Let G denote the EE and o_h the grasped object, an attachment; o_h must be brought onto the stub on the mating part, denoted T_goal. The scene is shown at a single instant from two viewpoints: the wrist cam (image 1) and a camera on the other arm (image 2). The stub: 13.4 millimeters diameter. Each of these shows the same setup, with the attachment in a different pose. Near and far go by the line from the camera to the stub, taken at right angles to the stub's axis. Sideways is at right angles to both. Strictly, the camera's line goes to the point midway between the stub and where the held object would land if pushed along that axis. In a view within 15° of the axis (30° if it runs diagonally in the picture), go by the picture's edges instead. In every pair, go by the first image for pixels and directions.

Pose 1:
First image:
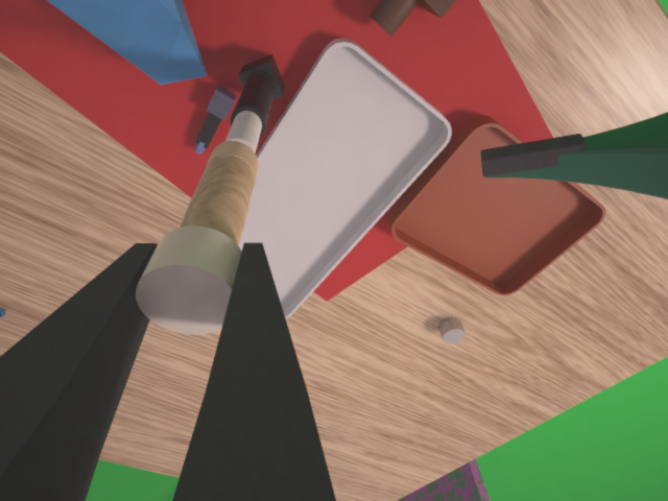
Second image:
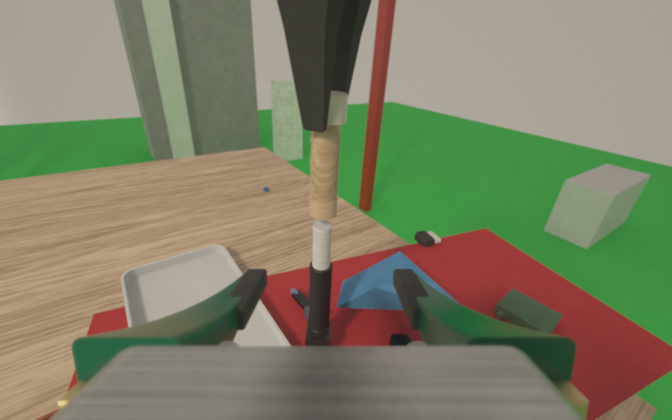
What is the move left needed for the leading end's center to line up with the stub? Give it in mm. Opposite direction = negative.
0.0

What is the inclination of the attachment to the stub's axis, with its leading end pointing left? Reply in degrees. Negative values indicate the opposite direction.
0
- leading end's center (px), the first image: (234, 162)

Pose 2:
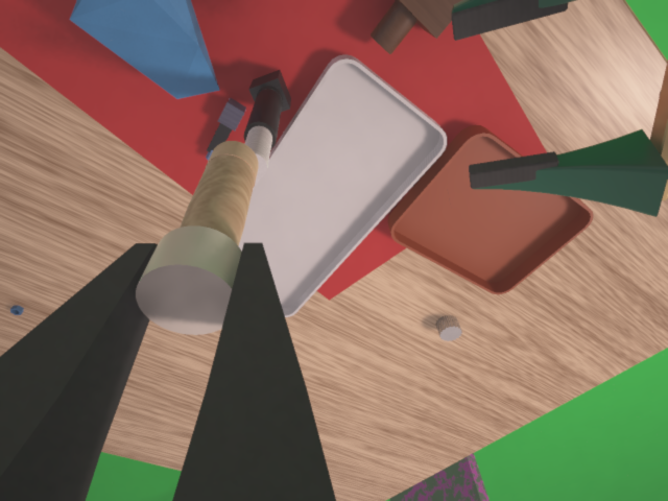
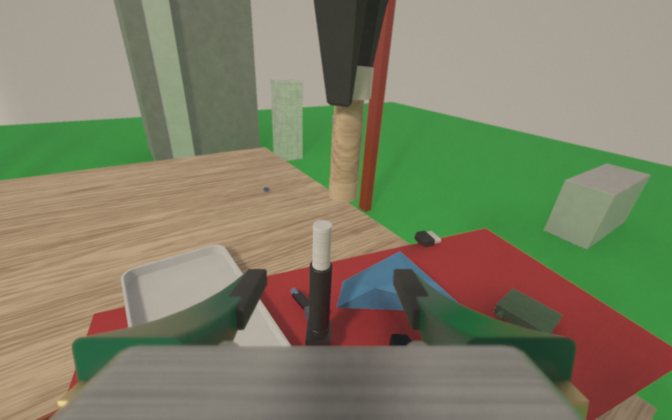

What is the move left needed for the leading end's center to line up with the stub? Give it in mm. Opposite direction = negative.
-7.7

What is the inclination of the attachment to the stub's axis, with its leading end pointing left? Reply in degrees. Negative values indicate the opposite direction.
0
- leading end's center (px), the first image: (234, 162)

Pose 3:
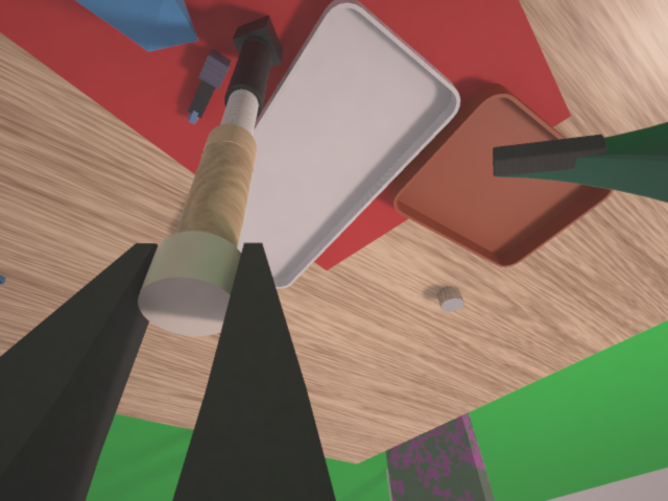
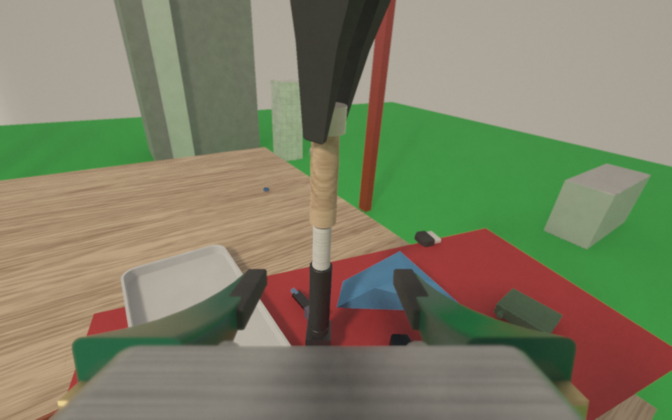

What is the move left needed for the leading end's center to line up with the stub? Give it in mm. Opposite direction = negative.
0.0

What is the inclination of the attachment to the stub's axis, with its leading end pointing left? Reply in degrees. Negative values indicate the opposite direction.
0
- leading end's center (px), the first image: (232, 145)

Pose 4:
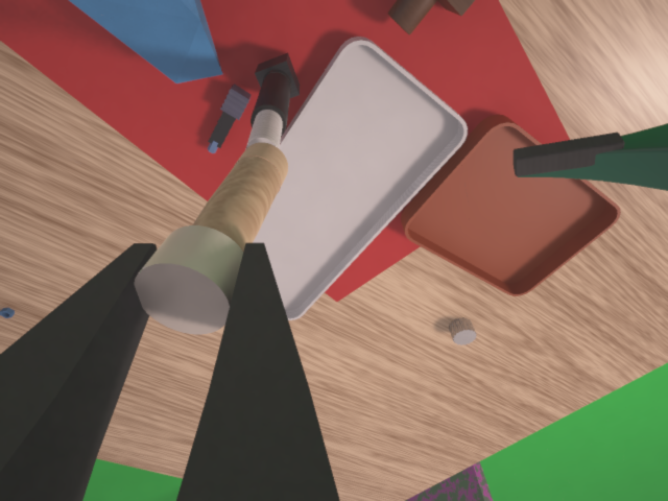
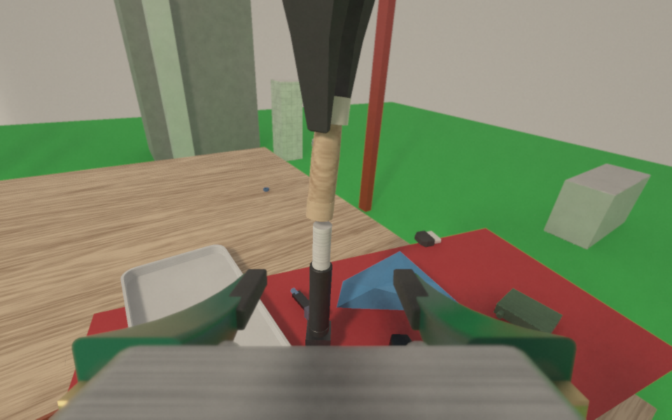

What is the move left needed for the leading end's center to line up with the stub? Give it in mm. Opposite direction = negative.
2.3

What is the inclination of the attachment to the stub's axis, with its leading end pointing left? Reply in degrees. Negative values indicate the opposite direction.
-10
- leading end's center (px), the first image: (265, 164)

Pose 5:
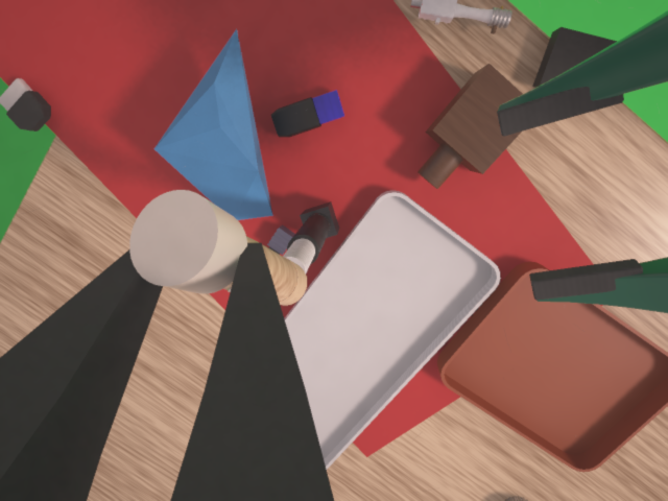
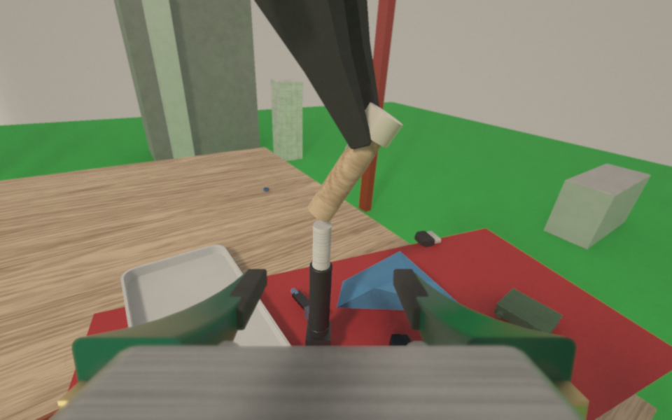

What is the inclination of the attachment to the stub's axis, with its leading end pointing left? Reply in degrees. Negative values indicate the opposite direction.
-22
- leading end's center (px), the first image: (286, 283)

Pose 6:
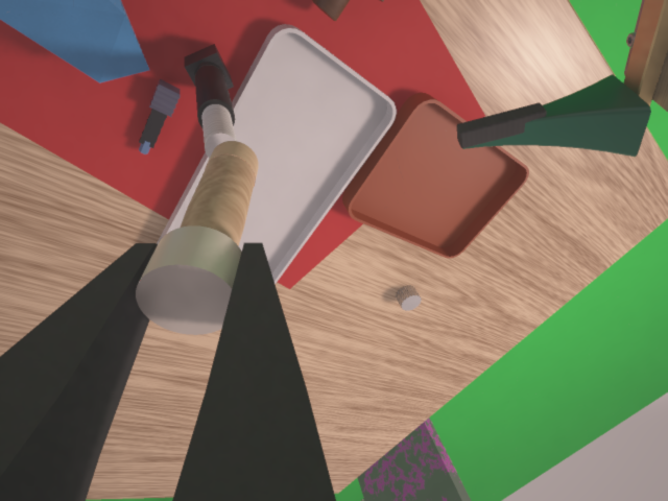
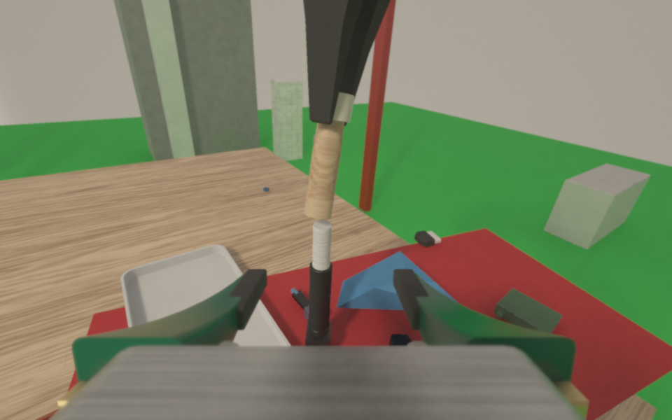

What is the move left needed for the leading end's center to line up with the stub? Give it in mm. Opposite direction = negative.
4.2

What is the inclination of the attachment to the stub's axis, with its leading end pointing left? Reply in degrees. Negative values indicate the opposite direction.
-13
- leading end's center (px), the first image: (234, 162)
